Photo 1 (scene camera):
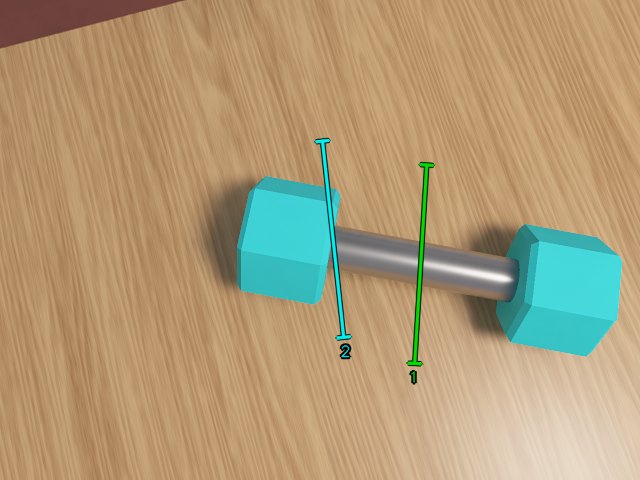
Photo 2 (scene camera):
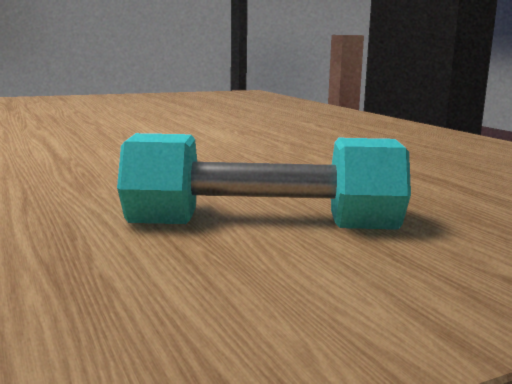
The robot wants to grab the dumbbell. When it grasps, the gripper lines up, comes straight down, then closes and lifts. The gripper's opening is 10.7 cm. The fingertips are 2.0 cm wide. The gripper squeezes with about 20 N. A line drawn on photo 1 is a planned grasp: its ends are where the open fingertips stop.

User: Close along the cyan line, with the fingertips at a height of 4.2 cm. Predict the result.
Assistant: It slips out of the fingers as they lift.
